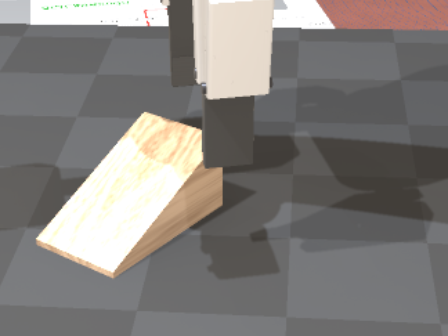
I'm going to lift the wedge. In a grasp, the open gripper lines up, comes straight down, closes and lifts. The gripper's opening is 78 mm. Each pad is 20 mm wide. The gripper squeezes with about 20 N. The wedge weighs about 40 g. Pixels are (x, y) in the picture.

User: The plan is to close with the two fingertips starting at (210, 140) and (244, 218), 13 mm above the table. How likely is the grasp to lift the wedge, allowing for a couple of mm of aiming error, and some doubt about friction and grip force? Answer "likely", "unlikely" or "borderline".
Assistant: unlikely
